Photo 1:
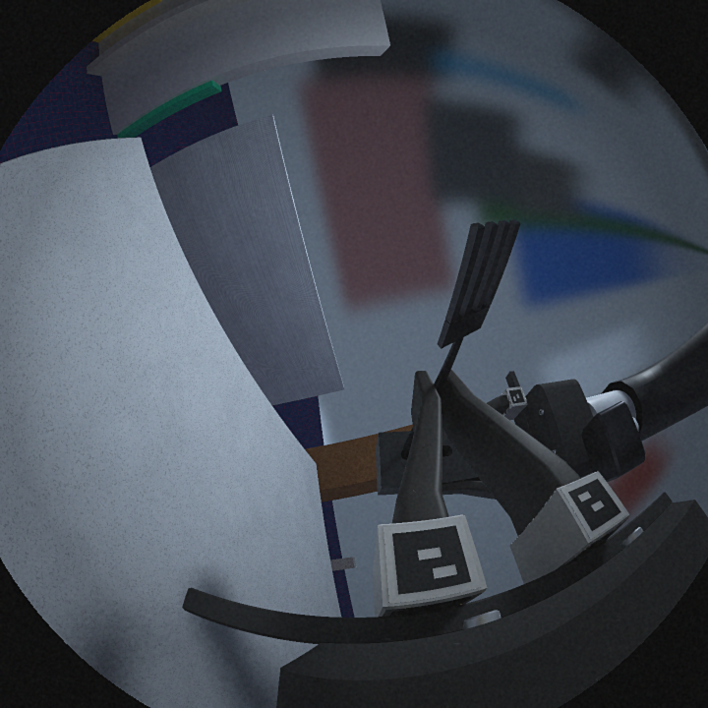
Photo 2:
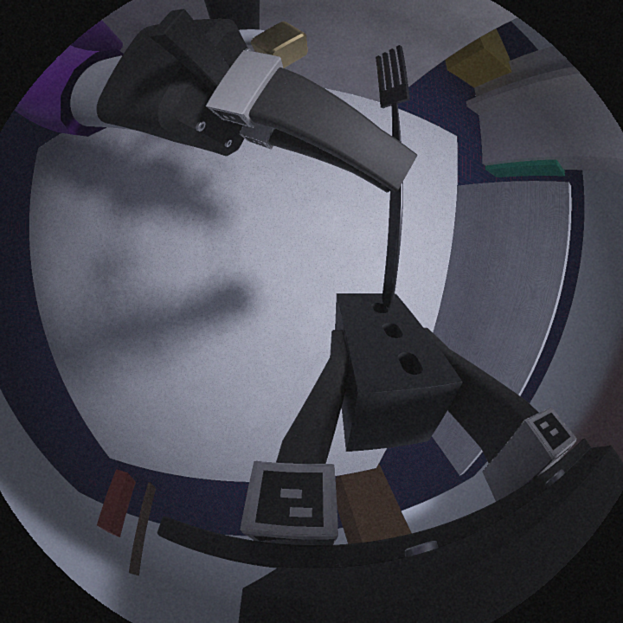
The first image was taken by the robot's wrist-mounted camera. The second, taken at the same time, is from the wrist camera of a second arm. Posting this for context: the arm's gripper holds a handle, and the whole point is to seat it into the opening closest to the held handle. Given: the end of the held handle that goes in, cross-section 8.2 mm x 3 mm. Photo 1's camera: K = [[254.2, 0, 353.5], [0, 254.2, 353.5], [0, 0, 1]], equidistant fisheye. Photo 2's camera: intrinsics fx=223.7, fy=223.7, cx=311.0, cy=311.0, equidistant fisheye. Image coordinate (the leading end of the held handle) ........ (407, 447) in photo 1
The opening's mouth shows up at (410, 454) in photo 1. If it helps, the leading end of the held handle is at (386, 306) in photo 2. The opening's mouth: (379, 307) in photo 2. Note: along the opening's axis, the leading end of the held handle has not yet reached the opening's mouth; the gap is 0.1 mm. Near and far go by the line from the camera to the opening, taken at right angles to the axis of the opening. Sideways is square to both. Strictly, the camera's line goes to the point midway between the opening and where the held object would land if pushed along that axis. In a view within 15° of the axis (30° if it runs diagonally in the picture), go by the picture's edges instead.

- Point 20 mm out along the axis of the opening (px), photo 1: (416, 444)
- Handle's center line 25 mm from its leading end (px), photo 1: (414, 434)
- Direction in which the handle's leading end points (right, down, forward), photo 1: [0.02, 0.63, 0.78]
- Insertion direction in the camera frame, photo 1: [0.02, 0.63, 0.78]
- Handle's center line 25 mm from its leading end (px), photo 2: (392, 261)
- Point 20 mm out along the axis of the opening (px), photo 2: (383, 272)
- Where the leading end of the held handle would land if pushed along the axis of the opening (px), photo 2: (386, 306)
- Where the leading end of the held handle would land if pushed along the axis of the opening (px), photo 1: (407, 447)
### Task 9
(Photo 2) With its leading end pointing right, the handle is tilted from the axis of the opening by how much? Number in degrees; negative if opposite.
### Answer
0
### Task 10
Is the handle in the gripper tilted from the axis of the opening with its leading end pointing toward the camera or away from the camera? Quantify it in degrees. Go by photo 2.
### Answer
0°
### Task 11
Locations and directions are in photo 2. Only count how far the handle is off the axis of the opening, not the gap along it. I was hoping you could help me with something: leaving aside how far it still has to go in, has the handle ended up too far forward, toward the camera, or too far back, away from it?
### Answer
back
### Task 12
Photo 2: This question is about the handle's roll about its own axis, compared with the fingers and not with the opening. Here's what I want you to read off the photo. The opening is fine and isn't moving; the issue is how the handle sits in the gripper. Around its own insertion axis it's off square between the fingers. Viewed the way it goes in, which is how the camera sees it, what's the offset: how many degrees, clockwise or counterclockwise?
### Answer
28 degrees counterclockwise
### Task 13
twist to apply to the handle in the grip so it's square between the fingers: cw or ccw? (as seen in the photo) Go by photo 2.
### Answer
cw
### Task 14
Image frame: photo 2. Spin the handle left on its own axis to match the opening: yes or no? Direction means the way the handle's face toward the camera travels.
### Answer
Yes
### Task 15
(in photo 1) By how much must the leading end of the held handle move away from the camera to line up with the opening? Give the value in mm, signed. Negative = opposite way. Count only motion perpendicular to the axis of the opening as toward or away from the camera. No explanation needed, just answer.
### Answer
-2.7
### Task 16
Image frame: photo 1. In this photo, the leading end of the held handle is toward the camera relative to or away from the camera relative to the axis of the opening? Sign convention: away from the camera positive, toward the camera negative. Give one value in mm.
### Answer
2.7
